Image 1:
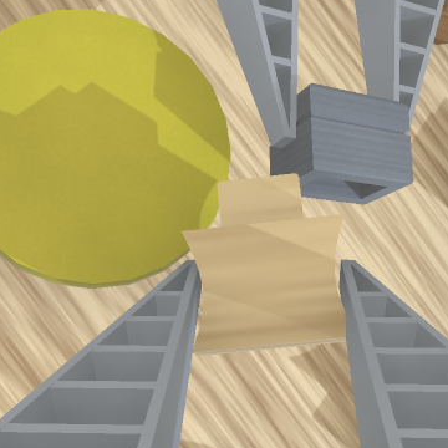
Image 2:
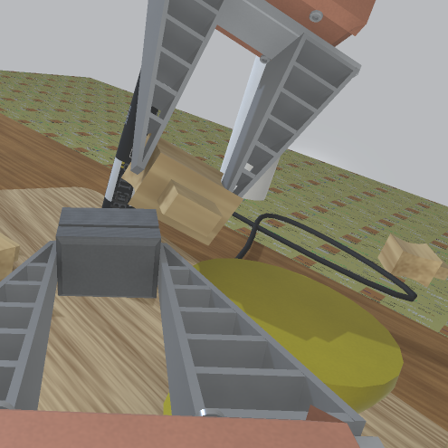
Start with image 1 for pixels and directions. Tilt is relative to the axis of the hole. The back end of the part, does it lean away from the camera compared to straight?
Yes
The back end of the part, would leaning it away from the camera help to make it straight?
No
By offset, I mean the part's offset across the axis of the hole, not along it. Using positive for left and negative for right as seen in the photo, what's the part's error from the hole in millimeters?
+21 mm
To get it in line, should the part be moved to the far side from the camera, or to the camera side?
To the far side from the camera, 21 mm.
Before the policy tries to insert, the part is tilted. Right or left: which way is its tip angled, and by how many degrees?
Left, 4 degrees
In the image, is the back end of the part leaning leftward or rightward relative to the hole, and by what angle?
Rightward, 4°
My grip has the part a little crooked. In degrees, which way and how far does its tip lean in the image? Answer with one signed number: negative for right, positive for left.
4°
